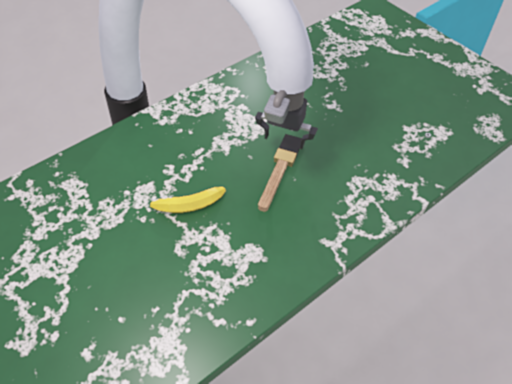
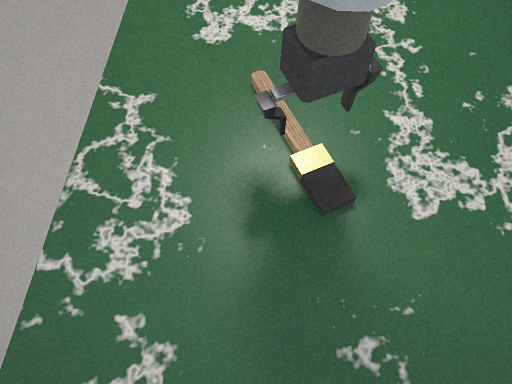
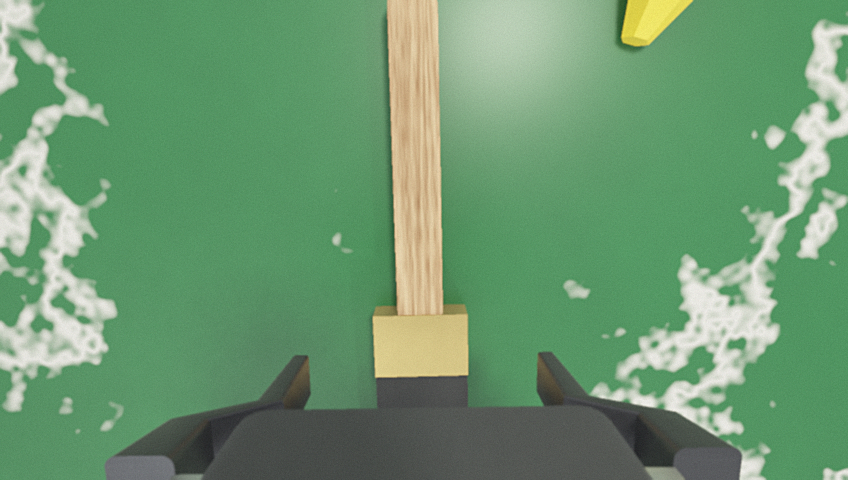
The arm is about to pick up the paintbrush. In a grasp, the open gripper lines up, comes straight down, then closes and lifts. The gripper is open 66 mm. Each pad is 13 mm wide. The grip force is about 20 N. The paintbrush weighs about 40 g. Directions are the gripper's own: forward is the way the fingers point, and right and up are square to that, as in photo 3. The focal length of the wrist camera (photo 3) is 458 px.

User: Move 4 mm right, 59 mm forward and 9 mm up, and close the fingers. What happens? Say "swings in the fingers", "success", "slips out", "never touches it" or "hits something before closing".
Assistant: success
